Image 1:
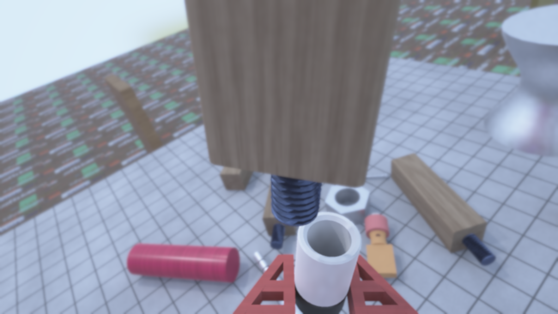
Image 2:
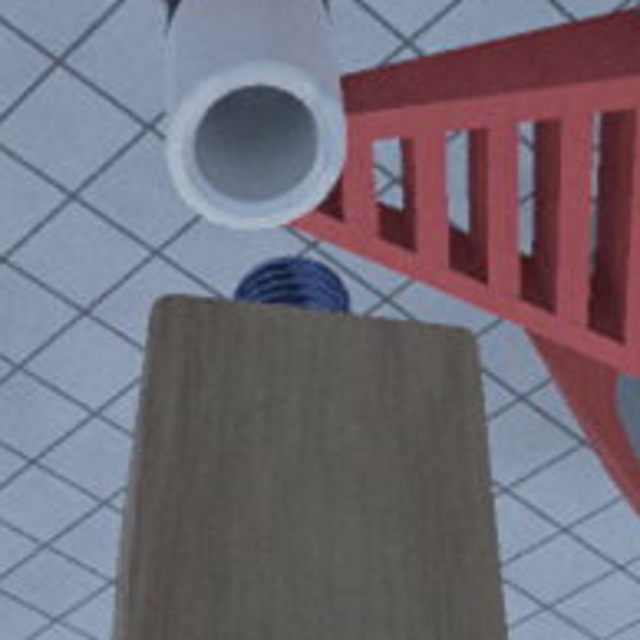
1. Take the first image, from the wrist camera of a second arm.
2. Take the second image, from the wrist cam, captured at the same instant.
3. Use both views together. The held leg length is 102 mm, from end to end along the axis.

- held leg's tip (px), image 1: (295, 209)
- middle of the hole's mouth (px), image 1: (329, 235)
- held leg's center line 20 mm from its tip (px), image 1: (298, 125)
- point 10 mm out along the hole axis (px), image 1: (334, 205)
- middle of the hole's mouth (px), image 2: (256, 150)
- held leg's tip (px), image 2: (290, 306)
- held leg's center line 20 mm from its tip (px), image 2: (289, 457)
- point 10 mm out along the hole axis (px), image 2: (260, 212)
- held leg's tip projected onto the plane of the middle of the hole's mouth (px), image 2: (284, 239)
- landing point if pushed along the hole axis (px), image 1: (293, 240)

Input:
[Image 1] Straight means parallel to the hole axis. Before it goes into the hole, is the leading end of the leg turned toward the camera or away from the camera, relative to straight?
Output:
toward

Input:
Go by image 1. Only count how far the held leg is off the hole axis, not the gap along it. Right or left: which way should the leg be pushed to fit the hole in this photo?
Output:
It should be pushed to the right.

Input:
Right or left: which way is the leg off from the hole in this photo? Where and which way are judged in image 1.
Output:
It's off to the left.

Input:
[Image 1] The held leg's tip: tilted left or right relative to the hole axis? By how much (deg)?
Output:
1° right

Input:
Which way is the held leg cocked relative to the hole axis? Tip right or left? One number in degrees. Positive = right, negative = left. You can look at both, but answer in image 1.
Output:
1

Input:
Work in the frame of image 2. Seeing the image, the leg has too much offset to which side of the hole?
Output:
The right
